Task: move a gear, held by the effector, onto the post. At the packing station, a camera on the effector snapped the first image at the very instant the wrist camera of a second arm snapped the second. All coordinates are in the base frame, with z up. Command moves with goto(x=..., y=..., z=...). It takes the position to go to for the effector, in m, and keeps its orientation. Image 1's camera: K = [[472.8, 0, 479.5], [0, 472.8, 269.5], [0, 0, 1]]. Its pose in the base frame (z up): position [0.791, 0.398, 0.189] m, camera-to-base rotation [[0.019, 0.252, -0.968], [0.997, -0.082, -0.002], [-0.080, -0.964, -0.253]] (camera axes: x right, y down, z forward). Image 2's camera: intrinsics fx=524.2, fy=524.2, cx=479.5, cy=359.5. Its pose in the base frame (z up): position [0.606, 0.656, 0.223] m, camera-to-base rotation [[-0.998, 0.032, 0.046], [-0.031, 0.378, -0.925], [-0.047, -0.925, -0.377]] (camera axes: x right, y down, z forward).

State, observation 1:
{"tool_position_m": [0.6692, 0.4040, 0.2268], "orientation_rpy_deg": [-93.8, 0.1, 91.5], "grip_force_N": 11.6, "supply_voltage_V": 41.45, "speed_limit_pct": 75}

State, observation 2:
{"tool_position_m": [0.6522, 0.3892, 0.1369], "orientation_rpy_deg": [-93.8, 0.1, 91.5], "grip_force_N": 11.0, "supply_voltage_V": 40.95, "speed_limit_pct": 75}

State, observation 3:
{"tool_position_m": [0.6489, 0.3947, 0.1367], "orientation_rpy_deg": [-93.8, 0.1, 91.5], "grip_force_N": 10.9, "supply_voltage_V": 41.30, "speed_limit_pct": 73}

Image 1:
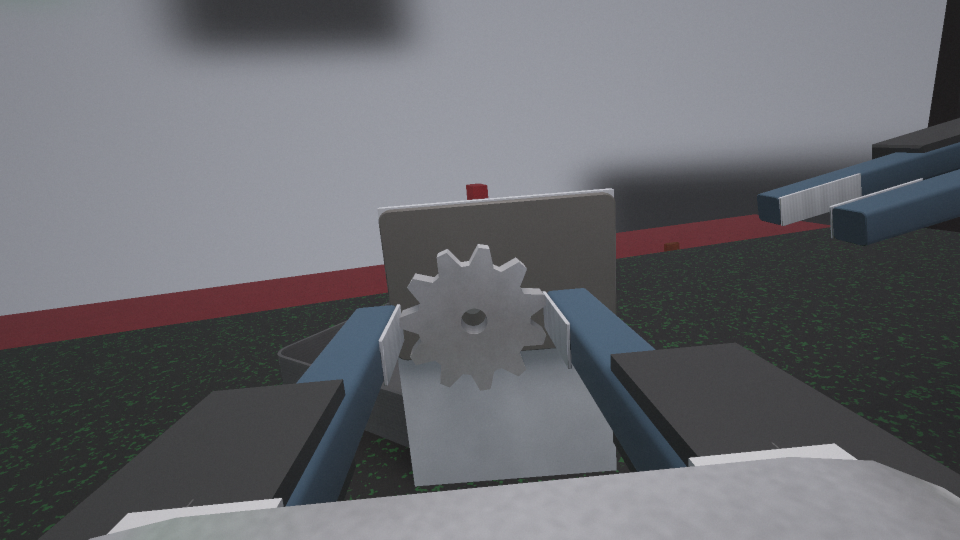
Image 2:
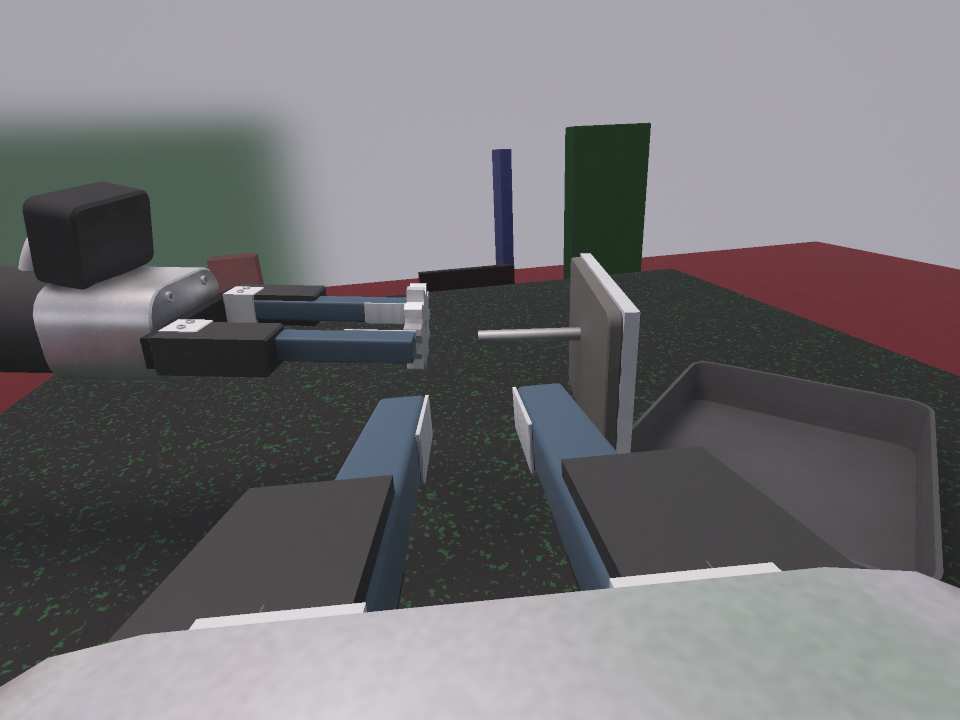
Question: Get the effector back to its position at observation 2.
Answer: goto(x=0.6522, y=0.3892, z=0.1369)
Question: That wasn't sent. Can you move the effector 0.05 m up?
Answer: goto(x=0.6489, y=0.3947, z=0.1867)
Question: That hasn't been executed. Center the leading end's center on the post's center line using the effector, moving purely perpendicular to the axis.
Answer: goto(x=0.6489, y=0.3938, z=0.1301)
